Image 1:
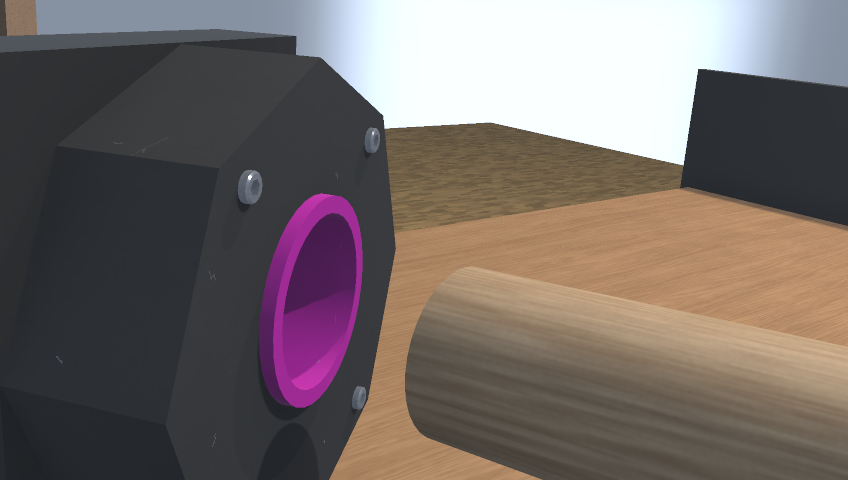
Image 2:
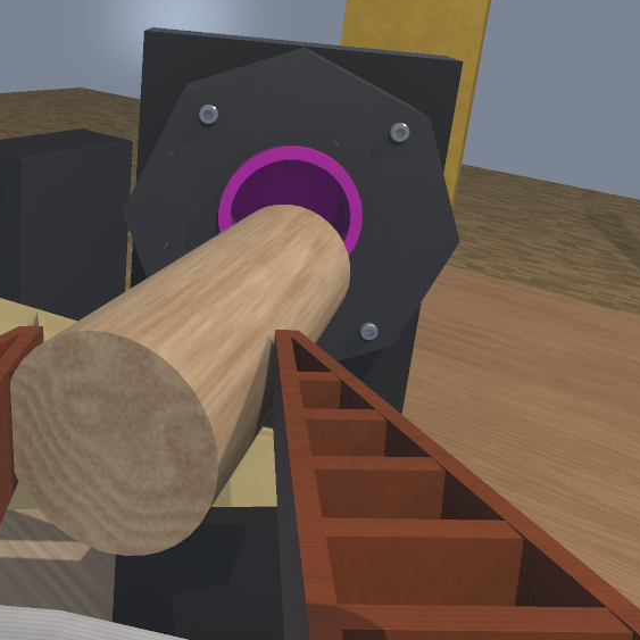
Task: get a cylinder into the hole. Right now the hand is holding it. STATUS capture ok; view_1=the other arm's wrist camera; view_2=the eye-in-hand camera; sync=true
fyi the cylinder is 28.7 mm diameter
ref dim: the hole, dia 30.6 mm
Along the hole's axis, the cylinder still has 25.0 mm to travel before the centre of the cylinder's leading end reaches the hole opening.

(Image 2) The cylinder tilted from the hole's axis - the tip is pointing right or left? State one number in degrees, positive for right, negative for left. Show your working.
Tip at [286, 267]
50 mm back along its center line: [204, 348]
If it were straight, that would be at [302, 380]
The difference has a component of 91.4 px left
At about 6.27 px/mm, that's 91.4 / 6.27 = 14.6 mm
Its tail end leans asin(14.6 / 50) = 17° that way, so its tip points right
Answer: 17
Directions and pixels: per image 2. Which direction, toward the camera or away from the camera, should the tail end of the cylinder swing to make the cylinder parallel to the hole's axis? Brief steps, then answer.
Tip at [286, 267]
50 mm back along its center line: [204, 348]
If it were straight, that would be at [302, 380]
The difference has a component of 38.8 px toward the camera
At about 5.68 px/mm, that's 38.8 / 5.68 = 6.8 mm
Its tail end leans asin(6.8 / 50) = 8° that way, so its tip points away from the camera
Answer: Away
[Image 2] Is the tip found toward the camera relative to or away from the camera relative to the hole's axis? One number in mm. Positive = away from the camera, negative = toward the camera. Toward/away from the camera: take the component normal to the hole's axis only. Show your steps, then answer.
Image 2: tip at [286, 267], hole at [290, 218]
Image 1: tip at [458, 353], hole at [322, 301]
Let g be the gap along the axis, d the offset away from image 2's camera, and s the offset to the right in image 2
s ≈ -2.8 mm
In image 2 it looks 10.6 mm out along the axis: 0.3 g + 0.95 d + 0.02 s = 10.6
In image 1 it looks 23.2 mm out along the axis: 0.93 g + 0.23 d + 0.3 s = 23.2
Solving: g = 25.0 mm, d = 3.3 mm
Answer: 3.3
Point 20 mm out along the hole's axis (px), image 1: [433, 321]
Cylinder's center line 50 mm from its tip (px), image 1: [778, 444]
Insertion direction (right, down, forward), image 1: [-0.95, -0.14, 0.27]
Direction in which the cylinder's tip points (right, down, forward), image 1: [-0.81, -0.16, 0.57]
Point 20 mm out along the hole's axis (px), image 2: [295, 244]
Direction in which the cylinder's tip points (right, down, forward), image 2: [0.31, -0.18, 0.93]
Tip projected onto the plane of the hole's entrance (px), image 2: [281, 232]
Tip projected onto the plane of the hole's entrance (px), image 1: [317, 326]
